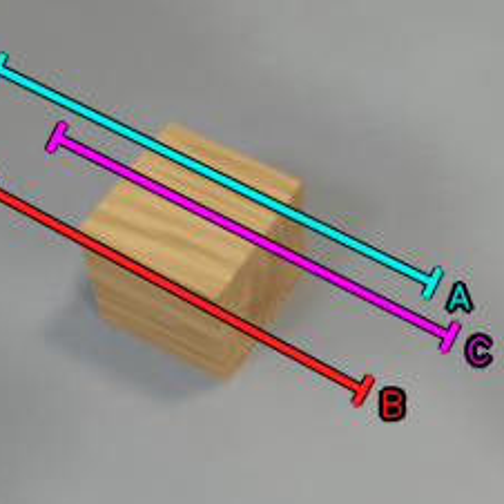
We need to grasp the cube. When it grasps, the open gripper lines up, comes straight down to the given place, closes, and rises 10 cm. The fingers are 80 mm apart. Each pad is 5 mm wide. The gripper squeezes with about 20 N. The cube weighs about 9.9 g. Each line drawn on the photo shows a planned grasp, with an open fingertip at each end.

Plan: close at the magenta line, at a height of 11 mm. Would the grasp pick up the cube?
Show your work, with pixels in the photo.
Open fingertips: (56, 137) and (449, 336)
Way in: clear.
The fingers overlap it by 15 mm from their tips.
Width at the pads: 24 mm
Once gripped, the pads press on it head-on.
Weight: about 9.9 g
Center of mass: (198, 252), 8 mm horizontally from the middle of where it's gripped
The pads can hold that.
Answer: Yes
